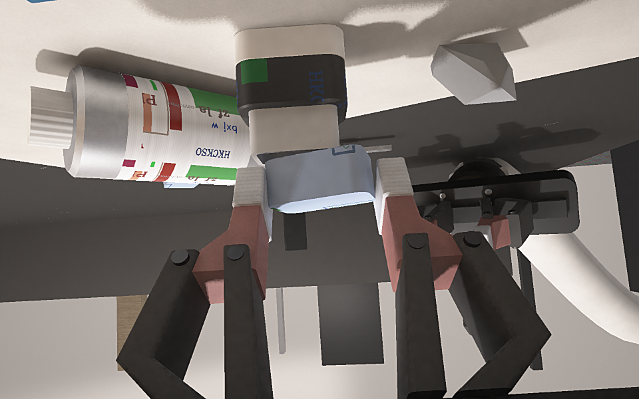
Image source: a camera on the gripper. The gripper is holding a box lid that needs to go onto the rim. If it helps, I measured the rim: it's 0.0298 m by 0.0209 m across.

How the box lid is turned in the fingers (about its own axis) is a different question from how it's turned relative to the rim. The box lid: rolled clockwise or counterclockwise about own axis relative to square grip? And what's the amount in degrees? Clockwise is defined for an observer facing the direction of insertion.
counterclockwise, 14.8°
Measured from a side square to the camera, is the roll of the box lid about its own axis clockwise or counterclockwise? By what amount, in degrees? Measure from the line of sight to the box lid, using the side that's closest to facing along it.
counterclockwise, 14.3°
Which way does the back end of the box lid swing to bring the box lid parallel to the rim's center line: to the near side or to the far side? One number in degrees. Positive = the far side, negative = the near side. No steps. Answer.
3.2
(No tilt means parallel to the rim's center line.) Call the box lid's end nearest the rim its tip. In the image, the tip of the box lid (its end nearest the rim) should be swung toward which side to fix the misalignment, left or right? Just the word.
right
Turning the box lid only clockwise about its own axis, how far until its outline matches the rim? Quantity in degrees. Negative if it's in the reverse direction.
14.8
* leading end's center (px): (319, 160)
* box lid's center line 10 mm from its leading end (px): (322, 188)
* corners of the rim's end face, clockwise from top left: (248, 153), (340, 147), (338, 160), (259, 166)
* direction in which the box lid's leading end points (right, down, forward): [-0.11, -0.98, 0.16]
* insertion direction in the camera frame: [-0.06, -0.99, 0.10]
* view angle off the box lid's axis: 74.8°
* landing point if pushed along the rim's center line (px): (318, 155)
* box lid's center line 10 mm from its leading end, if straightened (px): (320, 188)
